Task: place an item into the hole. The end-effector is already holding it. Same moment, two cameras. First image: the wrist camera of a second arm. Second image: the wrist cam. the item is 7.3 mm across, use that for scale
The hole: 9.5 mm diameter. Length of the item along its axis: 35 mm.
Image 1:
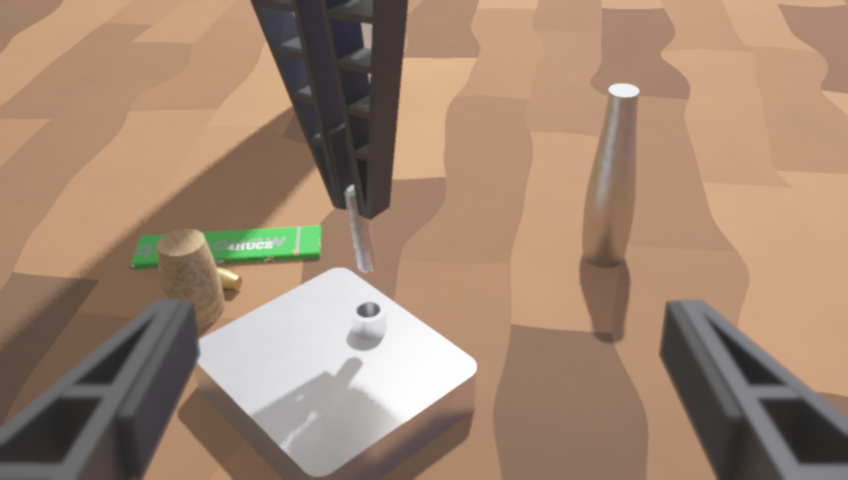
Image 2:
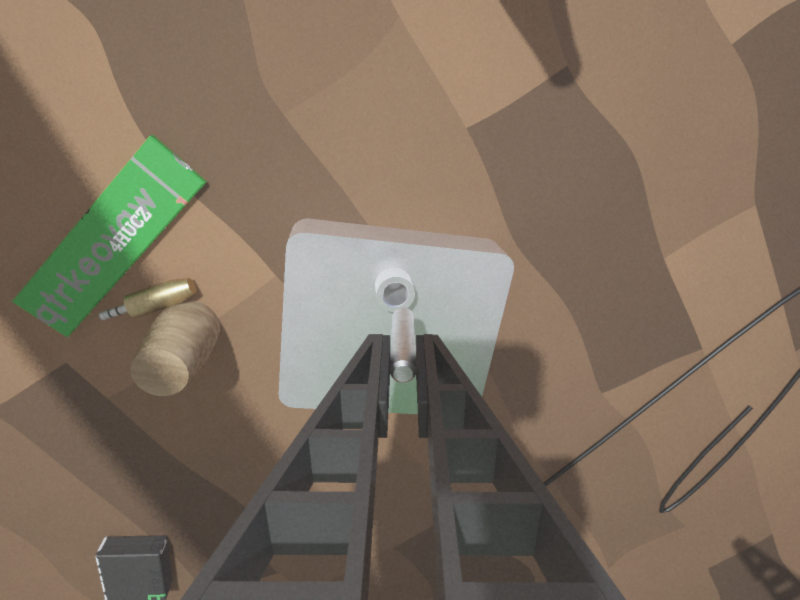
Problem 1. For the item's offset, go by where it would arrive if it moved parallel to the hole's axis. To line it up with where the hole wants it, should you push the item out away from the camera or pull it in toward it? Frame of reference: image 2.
Push out
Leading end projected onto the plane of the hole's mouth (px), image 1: (371, 308)
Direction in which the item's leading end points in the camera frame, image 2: [0.01, -0.42, 0.91]
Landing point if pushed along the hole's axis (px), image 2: (397, 292)
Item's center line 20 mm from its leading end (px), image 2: (403, 345)
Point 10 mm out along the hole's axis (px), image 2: (398, 305)
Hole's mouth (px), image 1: (368, 309)
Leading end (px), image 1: (367, 268)
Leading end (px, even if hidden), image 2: (403, 315)
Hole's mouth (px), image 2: (395, 294)

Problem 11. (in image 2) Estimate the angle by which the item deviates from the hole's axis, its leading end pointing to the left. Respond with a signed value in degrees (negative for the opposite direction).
-6
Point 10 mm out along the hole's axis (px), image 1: (366, 290)

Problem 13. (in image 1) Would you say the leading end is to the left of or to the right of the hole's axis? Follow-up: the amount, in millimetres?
1.2 mm right

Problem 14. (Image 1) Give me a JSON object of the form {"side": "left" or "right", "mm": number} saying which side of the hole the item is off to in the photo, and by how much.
{"side": "right", "mm": 1.2}
